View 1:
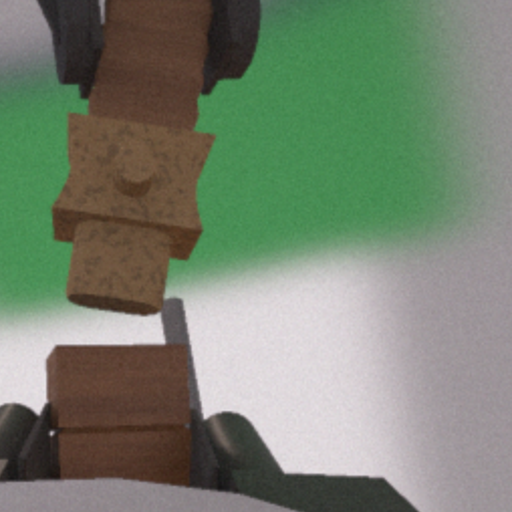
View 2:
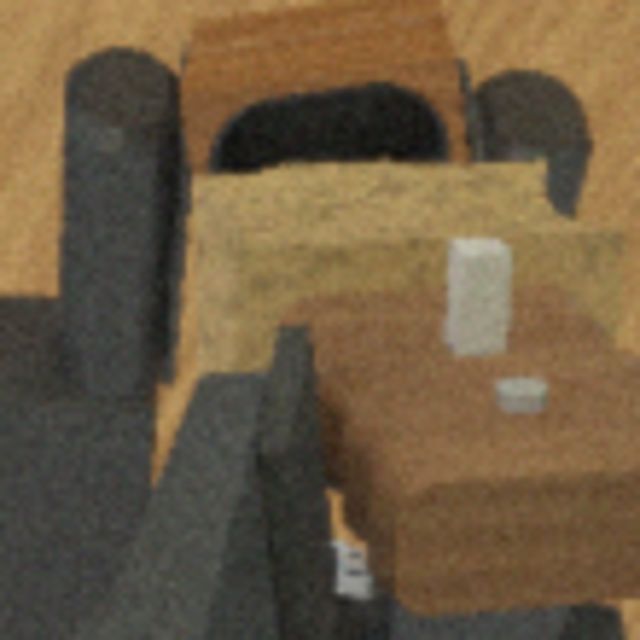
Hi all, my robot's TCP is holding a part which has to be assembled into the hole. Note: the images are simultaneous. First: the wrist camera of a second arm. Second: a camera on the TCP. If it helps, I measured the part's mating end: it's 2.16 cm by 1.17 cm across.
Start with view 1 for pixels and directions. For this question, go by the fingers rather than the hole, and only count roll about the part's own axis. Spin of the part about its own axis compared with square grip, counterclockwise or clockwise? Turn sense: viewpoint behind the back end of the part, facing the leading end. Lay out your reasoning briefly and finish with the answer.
Across its leading end, its midline runs from [67, 298] to [158, 312]
Square in the fingers, that would run from [67, 296] to [157, 313]
So it's rolled about 7° clockwise
Final answer: Clockwise
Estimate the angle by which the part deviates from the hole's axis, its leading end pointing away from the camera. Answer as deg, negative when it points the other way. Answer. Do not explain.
-3
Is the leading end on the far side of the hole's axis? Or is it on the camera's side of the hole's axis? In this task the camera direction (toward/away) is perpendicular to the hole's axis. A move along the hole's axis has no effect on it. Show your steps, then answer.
View 1: leading end at [113, 305], hole at [112, 351]
View 2: leading end at [333, 218], hole at [329, 161]
Let g be the gap along the axis, d the offset away from view 1's camera, and s the offset to the right in view 1
s ≈ 0.5 mm
In view 1 it looks 10.2 mm out along the axis: 0.99 g - 0.17 d = 10.2
In view 2 it looks 5.5 mm out along the axis: 0.29 g - 0.95 d + 0.13 s = 5.5
Solving: g = 9.8 mm, d = -2.7 mm
Final answer: Camera's side
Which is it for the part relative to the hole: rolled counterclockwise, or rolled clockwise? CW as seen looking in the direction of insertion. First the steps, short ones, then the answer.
Across its leading end, its midline runs from [67, 298] to [158, 312]
Matched to the hole, that would run from [68, 296] to [157, 314]
So it's rolled about 9° clockwise
Final answer: Clockwise
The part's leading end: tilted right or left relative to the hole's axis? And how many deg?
Left, 11°
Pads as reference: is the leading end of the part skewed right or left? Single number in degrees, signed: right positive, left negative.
-15
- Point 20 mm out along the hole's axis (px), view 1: [109, 263]
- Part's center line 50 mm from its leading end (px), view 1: [145, 92]
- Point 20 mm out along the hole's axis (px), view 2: [332, 224]
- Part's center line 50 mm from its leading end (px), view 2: [472, 408]
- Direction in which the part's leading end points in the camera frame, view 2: [-0.16, -0.38, 0.91]
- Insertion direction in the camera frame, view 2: [0.03, -0.41, 0.91]
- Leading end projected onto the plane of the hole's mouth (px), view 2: [331, 188]
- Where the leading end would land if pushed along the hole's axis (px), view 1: [115, 349]
